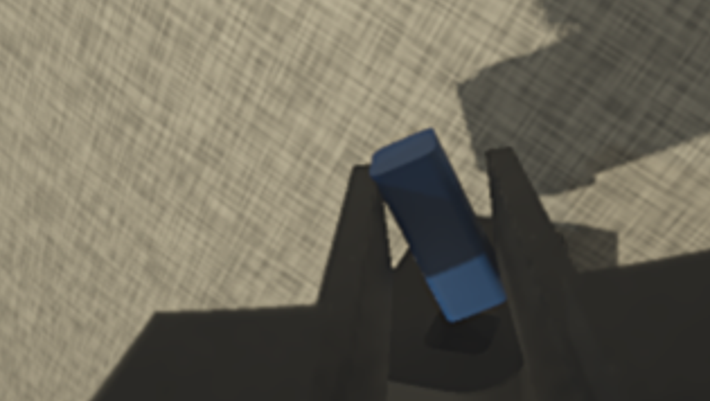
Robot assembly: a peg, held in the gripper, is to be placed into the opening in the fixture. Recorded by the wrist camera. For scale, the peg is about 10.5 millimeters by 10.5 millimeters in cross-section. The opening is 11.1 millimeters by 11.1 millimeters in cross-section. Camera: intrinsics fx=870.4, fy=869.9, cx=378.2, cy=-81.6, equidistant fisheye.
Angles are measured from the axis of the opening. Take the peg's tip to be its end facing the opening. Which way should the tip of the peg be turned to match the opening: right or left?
Left
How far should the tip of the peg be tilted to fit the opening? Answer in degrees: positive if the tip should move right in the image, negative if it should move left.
-19°
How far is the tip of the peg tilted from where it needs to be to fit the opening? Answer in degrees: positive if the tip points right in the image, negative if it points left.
+19°
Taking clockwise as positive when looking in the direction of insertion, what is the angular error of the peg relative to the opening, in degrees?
-23°
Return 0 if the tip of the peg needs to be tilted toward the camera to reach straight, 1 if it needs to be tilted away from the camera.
1
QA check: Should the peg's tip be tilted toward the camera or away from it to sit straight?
The tip should be tilted 7° away from the camera.
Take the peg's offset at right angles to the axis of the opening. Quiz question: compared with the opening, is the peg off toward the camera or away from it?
Toward it
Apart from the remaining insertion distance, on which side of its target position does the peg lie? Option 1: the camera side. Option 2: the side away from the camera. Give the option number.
1
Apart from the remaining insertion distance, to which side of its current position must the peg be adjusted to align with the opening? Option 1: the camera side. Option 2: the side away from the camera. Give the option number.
2
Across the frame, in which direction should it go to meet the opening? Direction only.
left
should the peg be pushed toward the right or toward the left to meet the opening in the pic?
toward the left
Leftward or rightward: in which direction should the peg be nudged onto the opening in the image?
Leftward
